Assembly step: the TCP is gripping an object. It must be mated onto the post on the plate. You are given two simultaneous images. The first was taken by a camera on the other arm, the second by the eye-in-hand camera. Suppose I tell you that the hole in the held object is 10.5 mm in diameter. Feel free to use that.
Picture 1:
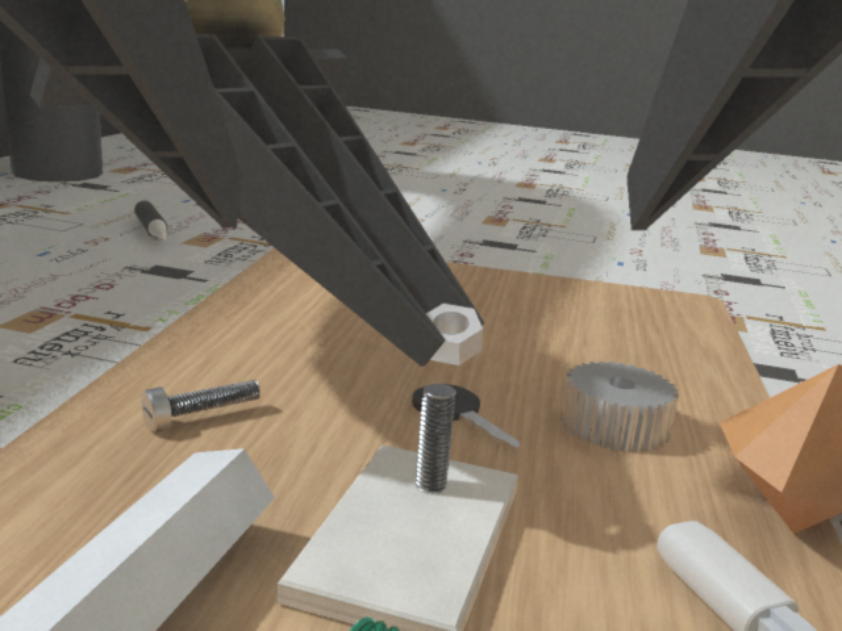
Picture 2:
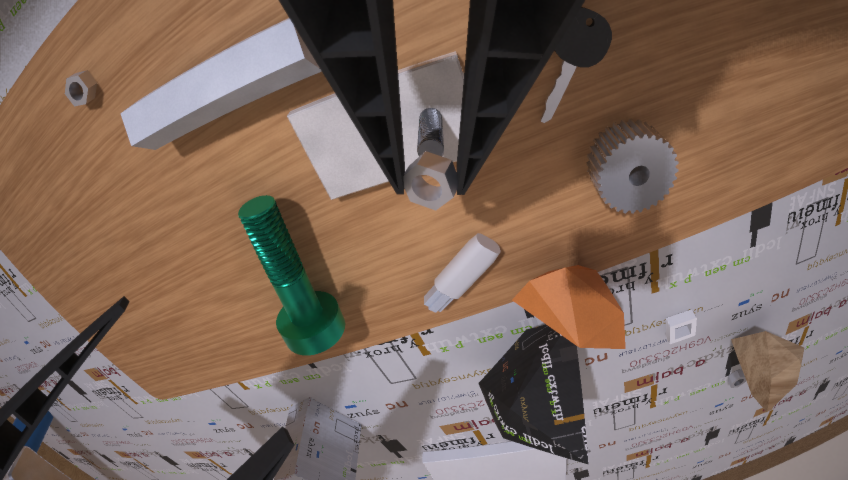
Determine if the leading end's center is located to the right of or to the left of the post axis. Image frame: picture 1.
Right

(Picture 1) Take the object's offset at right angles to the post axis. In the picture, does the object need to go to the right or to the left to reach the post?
It needs to go to the left.

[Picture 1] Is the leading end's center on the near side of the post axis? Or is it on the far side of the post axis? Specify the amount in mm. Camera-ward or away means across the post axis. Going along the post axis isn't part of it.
Far side, 0.5 mm

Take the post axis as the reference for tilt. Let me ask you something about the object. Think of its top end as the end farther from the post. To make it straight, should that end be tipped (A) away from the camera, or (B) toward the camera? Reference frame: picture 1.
A

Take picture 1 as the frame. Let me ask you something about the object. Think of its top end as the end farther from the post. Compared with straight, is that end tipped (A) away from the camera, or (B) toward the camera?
B

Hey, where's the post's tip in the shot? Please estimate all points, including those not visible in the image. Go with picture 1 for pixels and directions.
(439, 390)

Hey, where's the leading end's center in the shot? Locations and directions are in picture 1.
(451, 345)

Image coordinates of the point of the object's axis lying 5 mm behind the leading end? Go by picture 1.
(451, 332)

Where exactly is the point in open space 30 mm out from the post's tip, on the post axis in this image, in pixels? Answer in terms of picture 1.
(448, 294)

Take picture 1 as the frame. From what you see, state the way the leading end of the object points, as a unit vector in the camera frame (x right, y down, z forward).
[0.02, 0.78, 0.63]

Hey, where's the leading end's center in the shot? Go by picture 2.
(434, 173)

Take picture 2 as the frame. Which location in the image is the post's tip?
(430, 151)

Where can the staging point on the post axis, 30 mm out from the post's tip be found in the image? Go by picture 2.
(430, 194)

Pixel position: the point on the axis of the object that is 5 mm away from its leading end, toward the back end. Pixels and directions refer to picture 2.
(430, 182)

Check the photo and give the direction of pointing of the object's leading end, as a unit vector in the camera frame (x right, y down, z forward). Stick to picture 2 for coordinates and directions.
[0.33, -0.66, 0.68]

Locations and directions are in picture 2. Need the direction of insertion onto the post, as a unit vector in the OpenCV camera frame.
[0.02, -0.61, 0.80]

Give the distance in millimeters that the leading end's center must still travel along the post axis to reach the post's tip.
14.3 mm

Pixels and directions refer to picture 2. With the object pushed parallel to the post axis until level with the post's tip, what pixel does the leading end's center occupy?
(434, 154)

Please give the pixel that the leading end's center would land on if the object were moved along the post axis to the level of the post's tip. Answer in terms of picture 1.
(446, 390)
